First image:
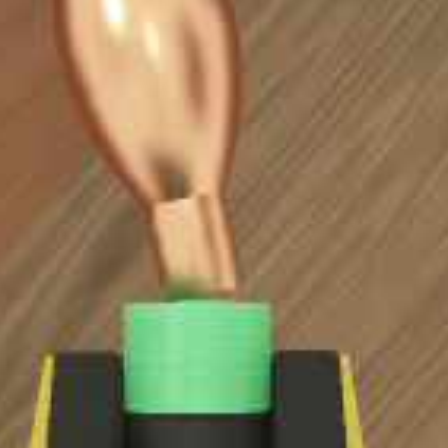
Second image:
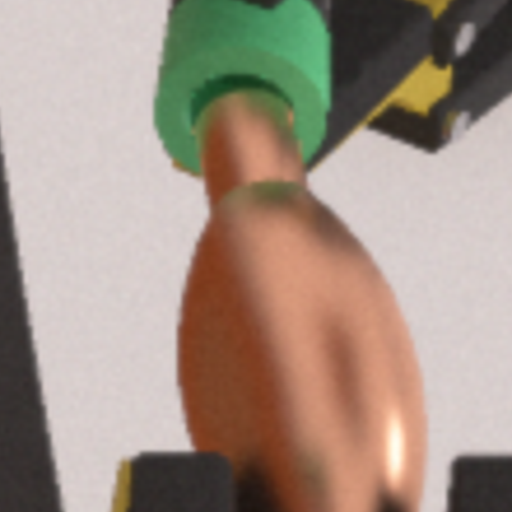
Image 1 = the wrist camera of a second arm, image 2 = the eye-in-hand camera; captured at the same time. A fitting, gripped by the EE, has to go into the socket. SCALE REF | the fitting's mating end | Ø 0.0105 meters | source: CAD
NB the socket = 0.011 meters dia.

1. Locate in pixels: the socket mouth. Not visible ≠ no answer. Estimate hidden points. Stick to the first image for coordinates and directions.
(196, 305)

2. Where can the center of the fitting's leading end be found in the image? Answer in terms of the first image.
(203, 290)

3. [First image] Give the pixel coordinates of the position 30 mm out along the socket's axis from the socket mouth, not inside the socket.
(195, 75)

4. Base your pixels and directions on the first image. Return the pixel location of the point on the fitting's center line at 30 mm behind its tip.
(152, 58)

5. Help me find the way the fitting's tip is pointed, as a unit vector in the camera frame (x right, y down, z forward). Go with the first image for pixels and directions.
[0.21, 0.97, 0.14]

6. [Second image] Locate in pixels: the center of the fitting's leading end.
(242, 121)

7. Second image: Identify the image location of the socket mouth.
(239, 117)

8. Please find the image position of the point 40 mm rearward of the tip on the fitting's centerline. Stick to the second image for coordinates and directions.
(315, 454)

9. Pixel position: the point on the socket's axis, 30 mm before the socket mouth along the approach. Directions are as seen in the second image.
(221, 318)

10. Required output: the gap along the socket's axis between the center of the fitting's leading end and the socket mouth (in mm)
2 mm

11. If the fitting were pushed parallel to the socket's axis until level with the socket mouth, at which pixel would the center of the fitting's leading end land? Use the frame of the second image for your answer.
(243, 110)

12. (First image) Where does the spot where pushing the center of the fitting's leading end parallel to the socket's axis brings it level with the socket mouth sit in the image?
(203, 304)

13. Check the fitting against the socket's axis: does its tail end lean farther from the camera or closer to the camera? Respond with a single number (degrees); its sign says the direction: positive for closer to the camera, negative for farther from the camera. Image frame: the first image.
12

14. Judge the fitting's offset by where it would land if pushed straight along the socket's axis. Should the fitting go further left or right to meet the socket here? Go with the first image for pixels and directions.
left

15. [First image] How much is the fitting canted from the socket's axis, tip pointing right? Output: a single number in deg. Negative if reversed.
12

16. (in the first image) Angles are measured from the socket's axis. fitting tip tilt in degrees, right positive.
12

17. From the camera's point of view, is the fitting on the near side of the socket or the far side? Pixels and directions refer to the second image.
The near side.

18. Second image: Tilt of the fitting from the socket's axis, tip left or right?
Left

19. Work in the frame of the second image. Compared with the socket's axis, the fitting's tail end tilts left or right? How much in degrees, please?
Right, 13 deg
